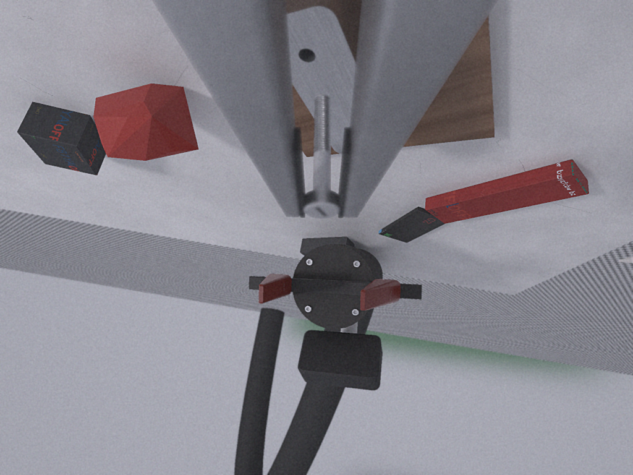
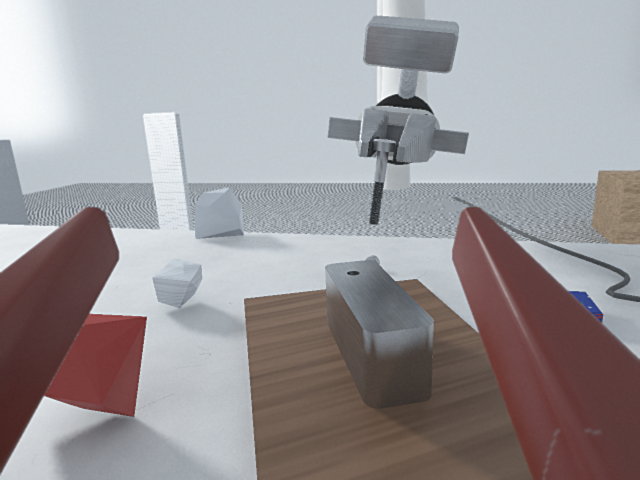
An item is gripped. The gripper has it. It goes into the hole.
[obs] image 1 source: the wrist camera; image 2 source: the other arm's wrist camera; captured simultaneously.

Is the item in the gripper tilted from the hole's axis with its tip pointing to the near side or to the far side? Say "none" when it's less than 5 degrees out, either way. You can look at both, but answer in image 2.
none
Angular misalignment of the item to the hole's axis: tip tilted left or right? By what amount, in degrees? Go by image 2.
left, 8 degrees
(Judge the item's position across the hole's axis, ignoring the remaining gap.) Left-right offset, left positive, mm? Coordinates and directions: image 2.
-9.3 mm
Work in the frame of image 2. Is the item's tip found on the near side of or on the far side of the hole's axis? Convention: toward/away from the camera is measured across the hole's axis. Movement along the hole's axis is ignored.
far side
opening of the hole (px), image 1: (307, 55)
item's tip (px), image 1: (322, 99)
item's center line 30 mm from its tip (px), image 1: (321, 188)
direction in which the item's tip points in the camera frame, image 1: [0.01, -0.93, 0.37]
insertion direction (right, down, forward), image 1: [0.16, -0.92, 0.36]
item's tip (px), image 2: (373, 223)
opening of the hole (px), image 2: (353, 273)
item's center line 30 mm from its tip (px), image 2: (382, 157)
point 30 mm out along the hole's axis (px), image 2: (351, 208)
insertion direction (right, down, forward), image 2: [0.04, 0.96, 0.28]
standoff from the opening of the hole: 21.9 mm
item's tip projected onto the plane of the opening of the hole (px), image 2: (373, 269)
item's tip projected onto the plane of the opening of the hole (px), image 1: (333, 44)
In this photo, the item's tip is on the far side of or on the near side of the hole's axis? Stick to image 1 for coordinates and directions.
near side
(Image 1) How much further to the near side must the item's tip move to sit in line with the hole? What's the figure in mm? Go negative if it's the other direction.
-7.0
